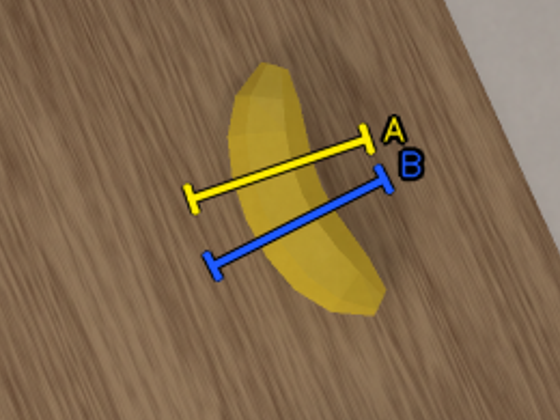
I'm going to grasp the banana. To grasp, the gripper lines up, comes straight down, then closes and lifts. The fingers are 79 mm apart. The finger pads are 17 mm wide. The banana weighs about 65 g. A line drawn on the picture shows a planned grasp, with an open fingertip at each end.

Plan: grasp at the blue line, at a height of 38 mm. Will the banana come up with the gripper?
No
